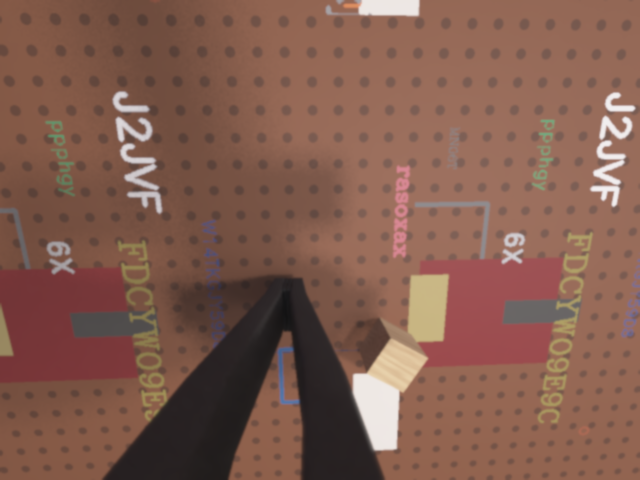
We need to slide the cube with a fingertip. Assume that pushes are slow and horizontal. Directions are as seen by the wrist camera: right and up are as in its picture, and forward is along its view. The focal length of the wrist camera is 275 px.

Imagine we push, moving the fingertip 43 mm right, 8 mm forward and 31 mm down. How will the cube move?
It slides, and turns counterclockwise by about 30° (seen from above).

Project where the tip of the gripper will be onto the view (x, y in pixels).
(374, 355)

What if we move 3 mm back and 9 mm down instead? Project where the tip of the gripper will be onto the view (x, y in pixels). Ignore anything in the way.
(288, 318)

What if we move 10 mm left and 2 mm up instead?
(269, 292)

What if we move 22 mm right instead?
(334, 298)

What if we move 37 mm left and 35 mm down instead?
(212, 370)
